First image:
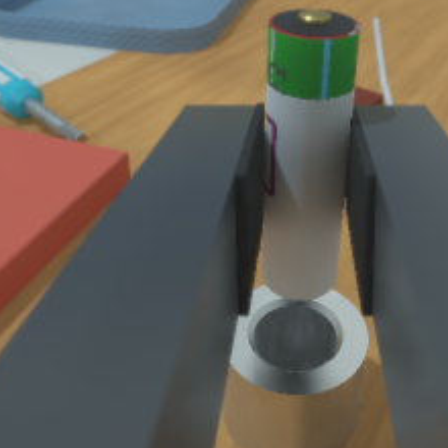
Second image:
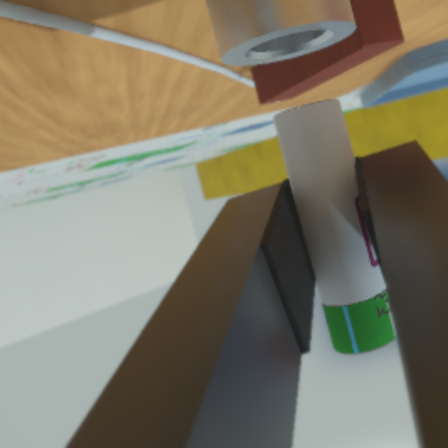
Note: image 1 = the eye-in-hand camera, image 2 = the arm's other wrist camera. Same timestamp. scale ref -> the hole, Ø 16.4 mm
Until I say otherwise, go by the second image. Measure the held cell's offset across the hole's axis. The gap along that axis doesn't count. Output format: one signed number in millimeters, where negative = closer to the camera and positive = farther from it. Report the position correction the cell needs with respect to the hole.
-1
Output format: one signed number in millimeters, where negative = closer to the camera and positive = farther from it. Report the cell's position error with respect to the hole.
1
